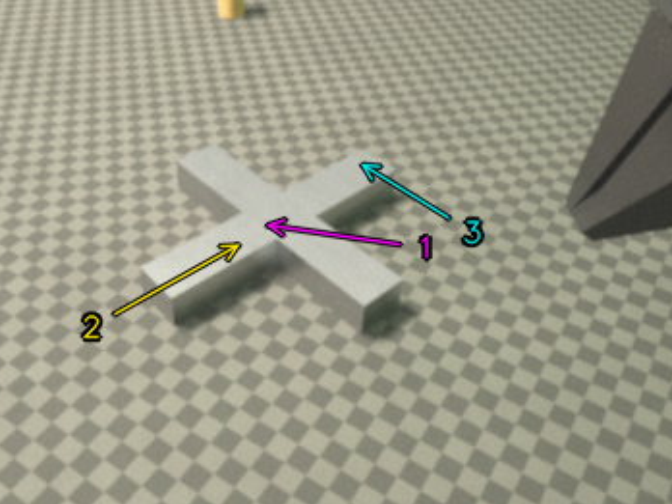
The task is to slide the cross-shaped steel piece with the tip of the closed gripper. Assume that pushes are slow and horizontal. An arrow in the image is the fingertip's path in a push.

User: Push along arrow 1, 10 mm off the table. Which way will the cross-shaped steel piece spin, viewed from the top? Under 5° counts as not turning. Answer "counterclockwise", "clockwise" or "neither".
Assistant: neither

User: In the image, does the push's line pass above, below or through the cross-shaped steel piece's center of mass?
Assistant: Through it

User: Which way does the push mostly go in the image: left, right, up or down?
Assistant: left

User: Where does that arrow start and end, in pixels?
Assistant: From [399, 244] to [268, 225]
